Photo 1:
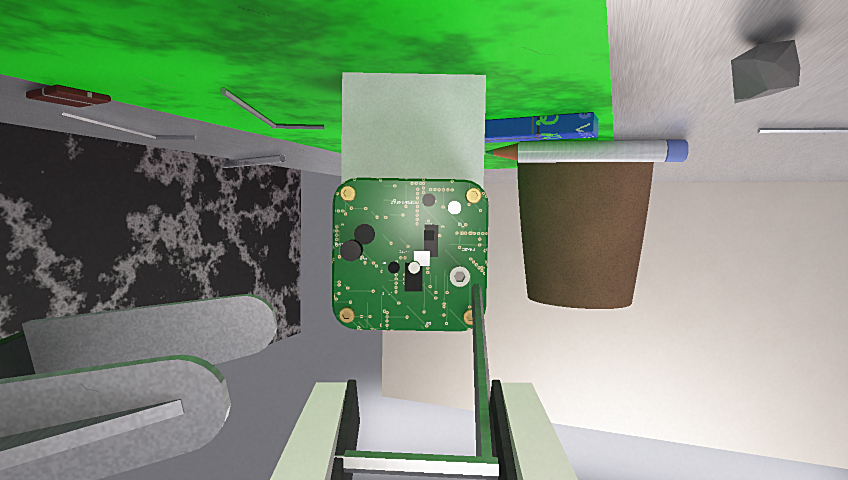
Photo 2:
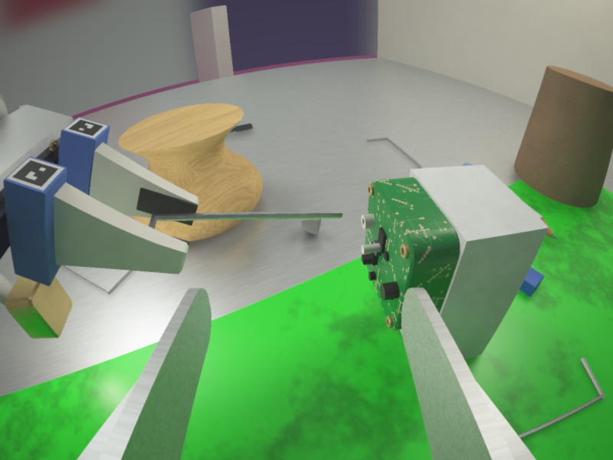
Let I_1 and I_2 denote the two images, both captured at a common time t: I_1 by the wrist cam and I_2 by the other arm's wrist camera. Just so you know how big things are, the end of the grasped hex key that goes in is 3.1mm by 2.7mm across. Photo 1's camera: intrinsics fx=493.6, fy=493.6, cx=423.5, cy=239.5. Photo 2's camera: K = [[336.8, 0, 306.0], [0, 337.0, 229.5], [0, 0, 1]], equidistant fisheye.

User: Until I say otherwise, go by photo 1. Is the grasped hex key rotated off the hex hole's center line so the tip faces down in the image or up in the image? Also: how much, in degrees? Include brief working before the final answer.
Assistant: Tip at (476, 287)
50 mm back along its center line: (480, 361)
If it were straight, that would be at (501, 322)
The difference has a component of 40.3 px down in the image
At about 4.63 px/mm, that's 40.3 / 4.63 = 8.7 mm
Its back end leans asin(8.7 / 50) = 10° that way, so its tip points up in the image
So: Up, 10°
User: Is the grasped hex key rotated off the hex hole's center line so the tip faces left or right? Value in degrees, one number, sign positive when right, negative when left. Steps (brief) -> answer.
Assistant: Tip at (476, 287)
50 mm back along its center line: (480, 361)
If it were straight, that would be at (501, 322)
The difference has a component of 19.7 px left
At about 4.68 px/mm, that's 19.7 / 4.68 = 4.2 mm
Its back end leans asin(4.2 / 50) = 5° that way, so its tip points right
So: 5
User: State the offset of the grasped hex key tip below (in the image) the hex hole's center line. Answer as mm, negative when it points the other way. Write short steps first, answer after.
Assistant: Tip at (476, 287), hex hole at (459, 276)
Gap along the axis ≈ 9.2 mm
Pushed straight in, it lands at (473, 283)
Its miss has a component of 6.9 px down in the image
Scale that way ≈ 3.0 px/mm
Offset = 6.9 / 3.0 = 2.3 mm
So: 2.3
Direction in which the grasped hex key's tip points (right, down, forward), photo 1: [0.08, -0.22, 0.97]
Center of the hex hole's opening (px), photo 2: (363, 222)
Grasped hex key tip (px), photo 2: (341, 214)
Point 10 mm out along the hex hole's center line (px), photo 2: (342, 224)
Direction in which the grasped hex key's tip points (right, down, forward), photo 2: [0.97, -0.02, 0.25]
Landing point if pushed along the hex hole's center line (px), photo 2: (361, 212)
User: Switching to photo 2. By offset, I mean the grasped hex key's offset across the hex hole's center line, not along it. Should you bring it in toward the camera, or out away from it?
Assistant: In toward the camera
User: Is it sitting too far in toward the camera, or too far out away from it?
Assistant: Too far out away from it
